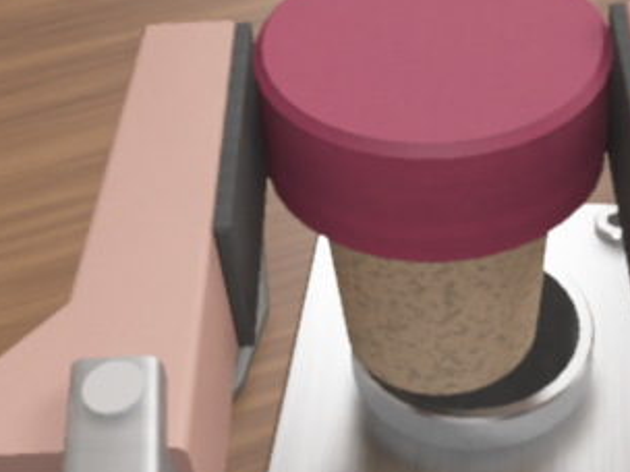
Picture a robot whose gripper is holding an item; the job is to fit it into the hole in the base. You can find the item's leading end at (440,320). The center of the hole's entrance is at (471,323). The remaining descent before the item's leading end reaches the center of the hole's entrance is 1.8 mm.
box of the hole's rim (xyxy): [362, 248, 579, 409]
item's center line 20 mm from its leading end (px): (436,191)
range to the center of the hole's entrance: 16.2 cm
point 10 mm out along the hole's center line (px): (470,262)
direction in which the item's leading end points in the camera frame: [0.03, 0.79, 0.61]
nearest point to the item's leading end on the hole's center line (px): (471,313)
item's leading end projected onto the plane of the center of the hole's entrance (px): (440,331)
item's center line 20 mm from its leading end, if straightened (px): (436,191)
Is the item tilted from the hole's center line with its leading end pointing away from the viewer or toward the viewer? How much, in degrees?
0 deg
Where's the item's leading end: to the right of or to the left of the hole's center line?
left
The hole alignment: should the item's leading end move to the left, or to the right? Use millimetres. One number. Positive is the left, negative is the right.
-3.6
